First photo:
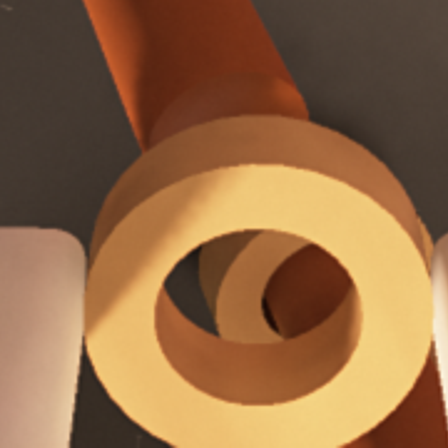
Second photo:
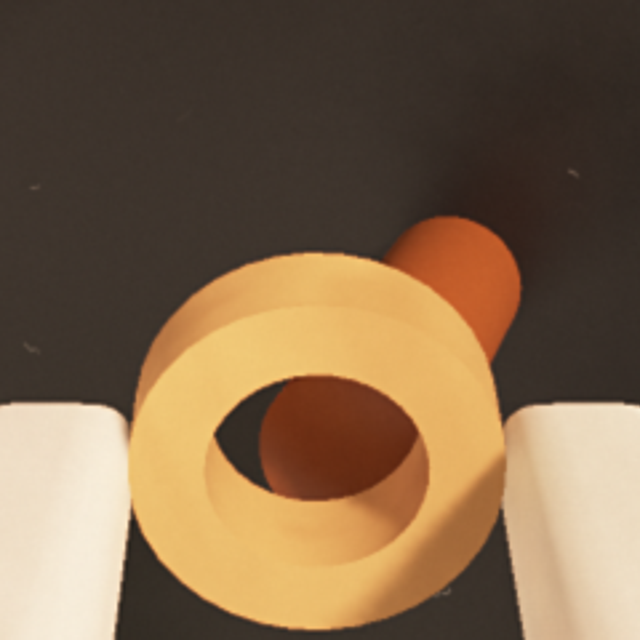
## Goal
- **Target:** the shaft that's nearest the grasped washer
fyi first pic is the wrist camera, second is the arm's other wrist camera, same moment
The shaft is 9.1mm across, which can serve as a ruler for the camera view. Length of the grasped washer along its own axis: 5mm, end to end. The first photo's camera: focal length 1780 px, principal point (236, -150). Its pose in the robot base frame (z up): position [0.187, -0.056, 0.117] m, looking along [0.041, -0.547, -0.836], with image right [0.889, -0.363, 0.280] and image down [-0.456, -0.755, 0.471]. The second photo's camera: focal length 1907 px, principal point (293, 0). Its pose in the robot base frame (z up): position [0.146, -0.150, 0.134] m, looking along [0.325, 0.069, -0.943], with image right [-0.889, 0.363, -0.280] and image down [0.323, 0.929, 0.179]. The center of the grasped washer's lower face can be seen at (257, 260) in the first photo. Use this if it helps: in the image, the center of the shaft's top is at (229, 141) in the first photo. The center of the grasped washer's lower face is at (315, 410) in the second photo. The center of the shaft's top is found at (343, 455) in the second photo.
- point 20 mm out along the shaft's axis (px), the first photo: (353, 413)
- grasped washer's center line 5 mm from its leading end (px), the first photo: (258, 315)
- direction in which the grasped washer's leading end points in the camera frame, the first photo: [0.00, -0.34, 0.94]
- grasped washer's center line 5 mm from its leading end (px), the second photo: (316, 469)
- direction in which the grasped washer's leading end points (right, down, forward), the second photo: [0.00, -0.34, 0.94]
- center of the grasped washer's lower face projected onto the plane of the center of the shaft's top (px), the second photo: (340, 375)
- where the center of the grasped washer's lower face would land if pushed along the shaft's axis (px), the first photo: (232, 203)
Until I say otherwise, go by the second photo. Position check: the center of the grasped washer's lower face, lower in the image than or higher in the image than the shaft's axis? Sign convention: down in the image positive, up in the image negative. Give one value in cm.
-0.4
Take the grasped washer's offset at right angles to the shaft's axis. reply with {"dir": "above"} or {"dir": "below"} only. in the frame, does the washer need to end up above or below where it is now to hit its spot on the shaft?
{"dir": "below"}
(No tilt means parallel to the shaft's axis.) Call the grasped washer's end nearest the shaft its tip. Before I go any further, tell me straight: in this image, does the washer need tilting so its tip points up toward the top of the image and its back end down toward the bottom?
No
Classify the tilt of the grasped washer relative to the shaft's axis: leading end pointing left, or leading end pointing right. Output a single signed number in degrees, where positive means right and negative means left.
-16
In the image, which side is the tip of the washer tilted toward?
Left
